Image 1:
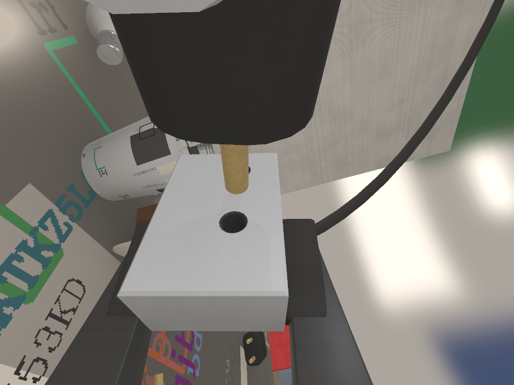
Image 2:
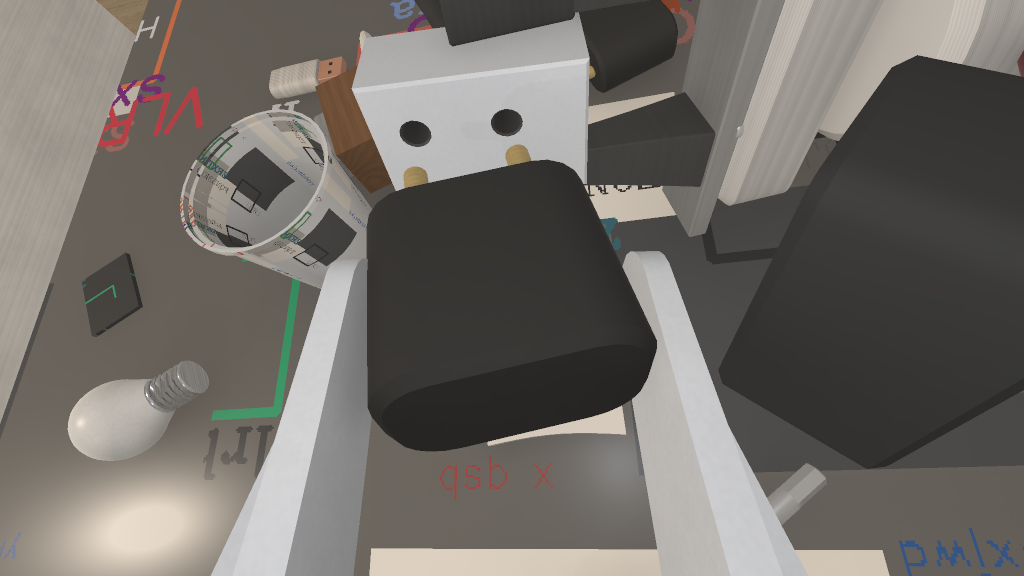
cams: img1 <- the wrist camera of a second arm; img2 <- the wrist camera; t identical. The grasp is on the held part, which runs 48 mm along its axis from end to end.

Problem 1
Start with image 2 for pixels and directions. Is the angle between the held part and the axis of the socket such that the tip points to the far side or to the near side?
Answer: Far side
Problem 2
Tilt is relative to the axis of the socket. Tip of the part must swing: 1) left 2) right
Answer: 2
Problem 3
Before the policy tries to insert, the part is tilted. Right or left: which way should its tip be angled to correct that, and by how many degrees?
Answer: Right, 8.6 degrees
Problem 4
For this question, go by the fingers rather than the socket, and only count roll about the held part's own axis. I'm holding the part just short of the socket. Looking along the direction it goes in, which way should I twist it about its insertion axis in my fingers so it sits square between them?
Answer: Clockwise
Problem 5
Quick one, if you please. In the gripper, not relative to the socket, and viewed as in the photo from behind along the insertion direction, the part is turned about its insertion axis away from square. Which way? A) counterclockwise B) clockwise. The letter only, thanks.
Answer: A
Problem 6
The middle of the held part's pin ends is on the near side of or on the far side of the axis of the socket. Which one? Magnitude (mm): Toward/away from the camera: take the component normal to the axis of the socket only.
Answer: Near side, 2.6 mm
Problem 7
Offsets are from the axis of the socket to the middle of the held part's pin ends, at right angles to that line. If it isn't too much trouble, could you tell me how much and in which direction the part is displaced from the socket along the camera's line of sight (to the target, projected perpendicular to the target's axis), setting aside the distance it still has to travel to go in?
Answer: 2.6 mm toward the camera
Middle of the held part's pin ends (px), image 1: [240, 151]
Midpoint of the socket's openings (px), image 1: [236, 193]
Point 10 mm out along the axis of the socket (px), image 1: [232, 161]
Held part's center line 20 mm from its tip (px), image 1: [236, 48]
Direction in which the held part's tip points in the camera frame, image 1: [-0.03, 0.61, 0.79]
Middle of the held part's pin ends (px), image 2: [466, 164]
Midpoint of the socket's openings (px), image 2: [460, 128]
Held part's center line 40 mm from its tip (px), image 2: [507, 345]
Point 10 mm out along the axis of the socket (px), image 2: [459, 161]
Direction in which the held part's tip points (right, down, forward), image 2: [-0.20, -0.76, 0.62]
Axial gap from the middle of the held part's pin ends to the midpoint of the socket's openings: 13.7 mm
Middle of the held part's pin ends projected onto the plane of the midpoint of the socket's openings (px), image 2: [467, 118]
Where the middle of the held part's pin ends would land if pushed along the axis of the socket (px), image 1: [245, 197]
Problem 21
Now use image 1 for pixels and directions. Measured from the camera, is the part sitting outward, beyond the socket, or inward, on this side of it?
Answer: Inward
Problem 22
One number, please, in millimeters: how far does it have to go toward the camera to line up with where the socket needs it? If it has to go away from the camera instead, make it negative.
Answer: -2.1 mm
